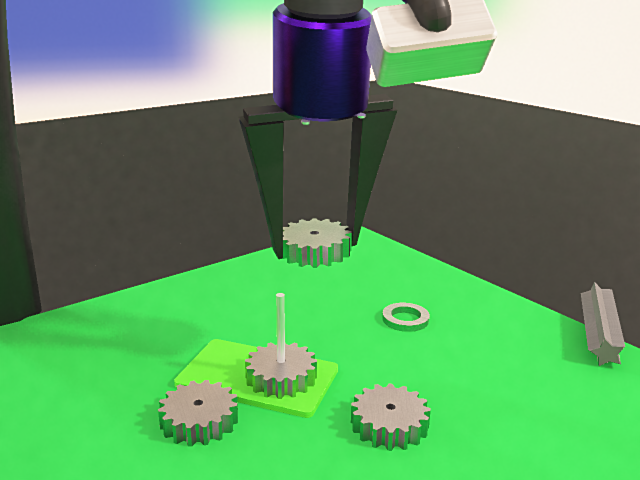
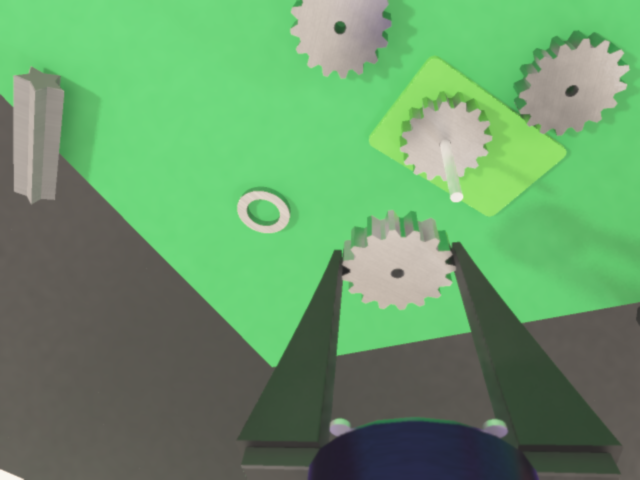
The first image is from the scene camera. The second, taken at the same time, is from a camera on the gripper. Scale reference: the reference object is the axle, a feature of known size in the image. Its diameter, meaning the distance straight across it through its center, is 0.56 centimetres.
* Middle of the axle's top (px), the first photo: [280, 294]
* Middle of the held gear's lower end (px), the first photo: [314, 251]
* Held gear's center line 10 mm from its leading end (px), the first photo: [314, 237]
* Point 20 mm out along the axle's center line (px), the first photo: [279, 267]
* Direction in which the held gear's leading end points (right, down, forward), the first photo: [0.02, 0.91, 0.42]
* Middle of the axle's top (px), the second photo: [456, 197]
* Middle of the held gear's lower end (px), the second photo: [395, 252]
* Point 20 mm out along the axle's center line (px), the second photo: [462, 224]
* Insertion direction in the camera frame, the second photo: [0.12, -0.67, 0.74]
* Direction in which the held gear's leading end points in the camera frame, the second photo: [0.08, -0.65, 0.76]
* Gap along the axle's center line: 21.7 mm
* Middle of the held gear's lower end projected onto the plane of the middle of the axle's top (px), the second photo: [394, 223]
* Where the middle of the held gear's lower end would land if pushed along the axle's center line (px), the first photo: [314, 279]

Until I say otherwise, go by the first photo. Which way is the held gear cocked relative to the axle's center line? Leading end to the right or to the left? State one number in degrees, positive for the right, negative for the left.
2

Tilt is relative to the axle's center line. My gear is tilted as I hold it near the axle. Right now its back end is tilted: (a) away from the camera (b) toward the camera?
b

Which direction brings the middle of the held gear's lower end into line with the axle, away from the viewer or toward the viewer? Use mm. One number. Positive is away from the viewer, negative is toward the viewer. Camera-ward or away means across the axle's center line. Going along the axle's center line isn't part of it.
-22.6

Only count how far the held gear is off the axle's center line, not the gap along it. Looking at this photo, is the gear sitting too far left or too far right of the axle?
It's sitting too far right.
